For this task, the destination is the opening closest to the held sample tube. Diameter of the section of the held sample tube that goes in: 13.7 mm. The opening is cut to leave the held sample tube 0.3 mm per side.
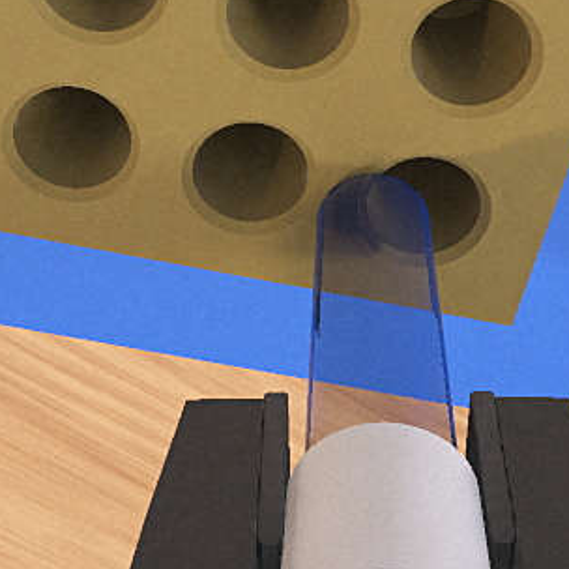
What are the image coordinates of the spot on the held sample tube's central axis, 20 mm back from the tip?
[376, 320]

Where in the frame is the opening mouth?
[424, 212]

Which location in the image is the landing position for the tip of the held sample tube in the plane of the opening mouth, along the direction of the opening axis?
[372, 212]

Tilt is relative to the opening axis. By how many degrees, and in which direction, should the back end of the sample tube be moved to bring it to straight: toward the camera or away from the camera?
3°, away from the camera

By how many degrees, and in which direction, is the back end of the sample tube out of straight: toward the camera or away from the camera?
3°, toward the camera

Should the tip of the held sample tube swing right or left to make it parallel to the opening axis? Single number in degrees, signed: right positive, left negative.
-1

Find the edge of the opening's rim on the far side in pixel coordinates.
[428, 259]

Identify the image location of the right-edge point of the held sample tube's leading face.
[423, 214]

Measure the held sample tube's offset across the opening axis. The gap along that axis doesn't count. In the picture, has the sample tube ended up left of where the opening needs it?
Yes

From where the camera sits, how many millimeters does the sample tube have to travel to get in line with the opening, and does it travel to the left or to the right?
6.3 mm, to the right

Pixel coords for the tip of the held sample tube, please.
[372, 218]

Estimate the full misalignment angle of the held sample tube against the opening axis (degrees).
3
